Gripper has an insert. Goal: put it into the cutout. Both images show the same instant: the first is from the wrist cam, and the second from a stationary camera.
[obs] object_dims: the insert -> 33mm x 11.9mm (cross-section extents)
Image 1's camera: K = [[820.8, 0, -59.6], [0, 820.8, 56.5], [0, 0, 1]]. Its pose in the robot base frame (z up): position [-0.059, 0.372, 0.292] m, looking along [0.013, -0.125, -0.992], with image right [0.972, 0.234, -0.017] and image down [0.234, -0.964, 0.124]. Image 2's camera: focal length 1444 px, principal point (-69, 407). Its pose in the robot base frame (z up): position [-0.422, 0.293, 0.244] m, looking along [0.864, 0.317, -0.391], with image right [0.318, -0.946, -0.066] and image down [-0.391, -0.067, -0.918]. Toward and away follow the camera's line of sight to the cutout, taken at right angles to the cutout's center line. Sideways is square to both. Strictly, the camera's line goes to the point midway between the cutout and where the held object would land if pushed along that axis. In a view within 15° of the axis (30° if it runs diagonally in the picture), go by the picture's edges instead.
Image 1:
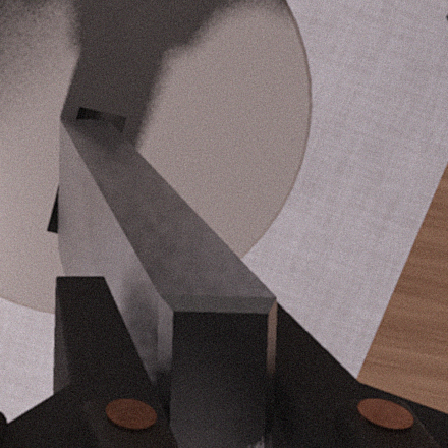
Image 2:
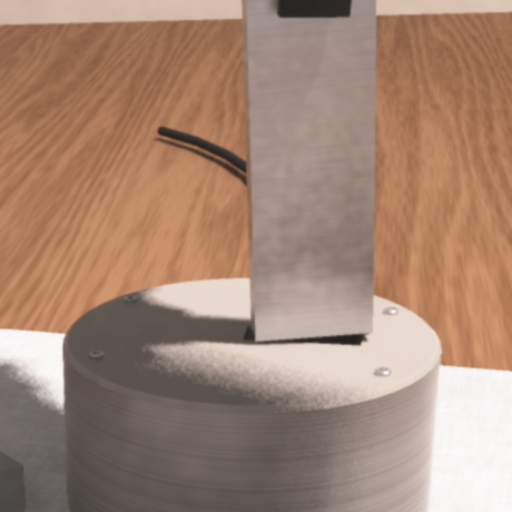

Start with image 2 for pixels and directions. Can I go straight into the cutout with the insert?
Not yet. Swing the insert's back end 2.5° to the right and 2.9° further from the camera, pivoting on its tip. Roll it 13.5° clockwise, as seen from its back end. Shift the insert 2.2 mm to the left and 0.7 mm further from the camera. Then slide it straight in.
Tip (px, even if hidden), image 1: (82, 184)
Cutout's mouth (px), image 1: (86, 175)
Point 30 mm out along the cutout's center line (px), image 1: (108, 212)
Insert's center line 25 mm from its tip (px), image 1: (95, 210)
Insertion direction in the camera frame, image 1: [0.02, -0.12, 0.99]
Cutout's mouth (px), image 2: (303, 335)
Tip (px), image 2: (310, 332)
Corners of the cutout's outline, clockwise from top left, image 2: (248, 325), (363, 331), (360, 345), (242, 339)
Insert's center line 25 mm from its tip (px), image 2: (310, 251)
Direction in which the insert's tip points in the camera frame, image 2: [0.12, 0.90, 0.42]
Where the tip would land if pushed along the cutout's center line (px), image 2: (310, 336)
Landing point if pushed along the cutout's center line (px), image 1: (81, 182)
